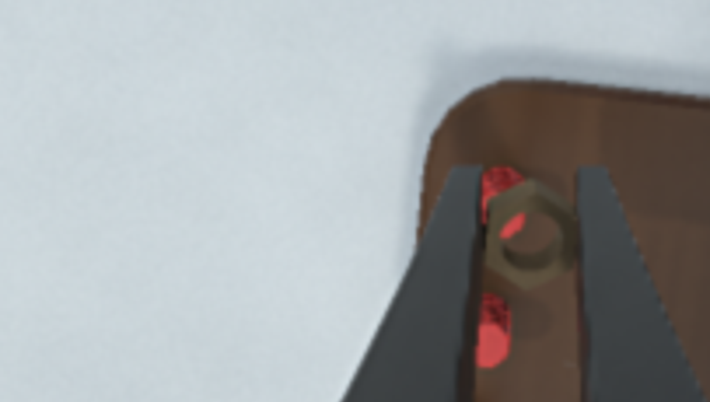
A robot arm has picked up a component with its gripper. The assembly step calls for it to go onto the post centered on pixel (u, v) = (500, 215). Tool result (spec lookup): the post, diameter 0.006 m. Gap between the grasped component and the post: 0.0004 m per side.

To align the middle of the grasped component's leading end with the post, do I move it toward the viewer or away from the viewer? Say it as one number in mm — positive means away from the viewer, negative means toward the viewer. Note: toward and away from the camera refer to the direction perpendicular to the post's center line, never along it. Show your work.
Leading end at (527,224), post at (500,215)
Gap along the axis ≈ 16.0 mm
Pushed straight on, it lands at (528,176)
Its miss has a component of 40.2 px toward the viewer
Scale that way ≈ 7.98 px/mm
Offset = 40.2 / 7.98 = 5.0 mm
Final answer: 5.0
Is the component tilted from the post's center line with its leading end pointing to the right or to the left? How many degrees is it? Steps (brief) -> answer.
Leading end at (527,224)
10 mm back along its center line: (535,259)
If it were straight, that would be at (526,259)
The difference has a component of 9.3 px to the right
At about 9.68 px/mm, that's 9.3 / 9.68 = 1.0 mm
Its rear end leans asin(1.0 / 10) = 6° that way, so its leading end points to the left
Final answer: left, 6°
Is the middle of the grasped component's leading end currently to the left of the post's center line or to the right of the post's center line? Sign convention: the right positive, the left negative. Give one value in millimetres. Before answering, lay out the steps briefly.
Leading end at (527,224), post at (500,215)
Gap along the axis ≈ 16.0 mm
Pushed straight on, it lands at (528,176)
Its miss has a component of 26.4 px to the right
Scale that way ≈ 8.44 px/mm
Offset = 26.4 / 8.44 = 3.1 mm
Final answer: 3.1
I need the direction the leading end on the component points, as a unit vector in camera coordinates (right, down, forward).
[-0.10, -0.23, 0.97]
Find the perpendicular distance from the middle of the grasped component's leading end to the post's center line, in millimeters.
5.9 mm
